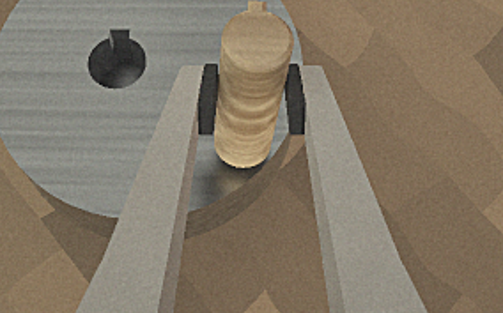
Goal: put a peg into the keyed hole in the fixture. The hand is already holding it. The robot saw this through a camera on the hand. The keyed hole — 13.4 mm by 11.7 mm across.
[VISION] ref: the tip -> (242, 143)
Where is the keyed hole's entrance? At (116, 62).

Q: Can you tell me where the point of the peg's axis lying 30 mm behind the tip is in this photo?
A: (256, 51)

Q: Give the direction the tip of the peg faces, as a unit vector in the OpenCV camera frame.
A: [-0.08, 0.58, 0.81]

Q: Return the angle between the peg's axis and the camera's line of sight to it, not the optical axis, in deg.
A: 26.7 degrees

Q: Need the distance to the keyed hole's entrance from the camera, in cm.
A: 14.3 cm

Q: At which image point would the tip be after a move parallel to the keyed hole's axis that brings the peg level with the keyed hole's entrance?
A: (241, 149)

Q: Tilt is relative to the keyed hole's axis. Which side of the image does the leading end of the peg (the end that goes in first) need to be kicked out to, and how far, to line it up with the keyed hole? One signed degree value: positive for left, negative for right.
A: -3.4°

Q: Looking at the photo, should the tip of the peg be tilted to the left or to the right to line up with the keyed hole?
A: To the right.

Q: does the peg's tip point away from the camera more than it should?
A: no

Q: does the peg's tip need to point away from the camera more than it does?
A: yes

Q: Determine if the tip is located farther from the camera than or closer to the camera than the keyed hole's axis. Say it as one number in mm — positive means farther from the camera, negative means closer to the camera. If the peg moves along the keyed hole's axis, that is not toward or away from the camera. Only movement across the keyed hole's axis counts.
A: -21.8

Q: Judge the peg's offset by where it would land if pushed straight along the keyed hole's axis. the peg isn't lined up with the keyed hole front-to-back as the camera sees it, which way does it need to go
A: back, away from the camera

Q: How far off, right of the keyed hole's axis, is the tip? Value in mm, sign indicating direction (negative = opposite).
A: 21.3

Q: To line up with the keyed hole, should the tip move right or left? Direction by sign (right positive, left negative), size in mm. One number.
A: -21.3
